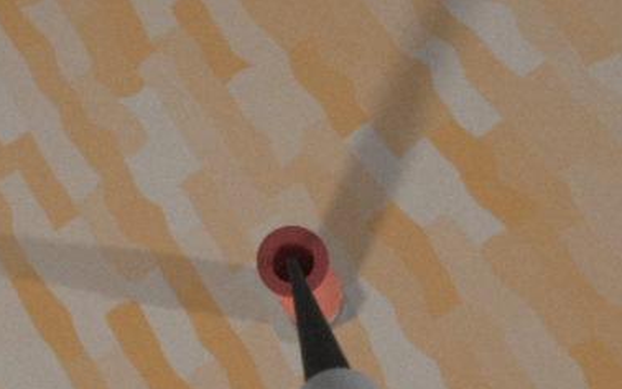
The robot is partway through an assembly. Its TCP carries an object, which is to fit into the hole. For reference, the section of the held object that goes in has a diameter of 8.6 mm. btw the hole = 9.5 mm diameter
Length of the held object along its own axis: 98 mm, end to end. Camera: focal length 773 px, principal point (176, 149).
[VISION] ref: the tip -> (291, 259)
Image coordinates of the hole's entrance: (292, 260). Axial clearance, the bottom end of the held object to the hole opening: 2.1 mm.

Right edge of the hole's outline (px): (314, 260)
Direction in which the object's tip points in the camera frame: [0.00, -0.30, 0.95]
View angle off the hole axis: 8.4°
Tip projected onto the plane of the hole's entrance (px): (291, 261)
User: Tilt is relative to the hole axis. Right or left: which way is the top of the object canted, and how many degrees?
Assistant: Right, 10.1 degrees
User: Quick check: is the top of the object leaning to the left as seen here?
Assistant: No.
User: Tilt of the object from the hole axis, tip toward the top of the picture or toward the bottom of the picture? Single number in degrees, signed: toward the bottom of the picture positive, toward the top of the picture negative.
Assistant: -33.0
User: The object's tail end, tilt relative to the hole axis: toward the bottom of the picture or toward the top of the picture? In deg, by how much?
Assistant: 33.0° down
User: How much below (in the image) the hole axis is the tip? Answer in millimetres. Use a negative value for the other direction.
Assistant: 0.0
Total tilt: 34.9°
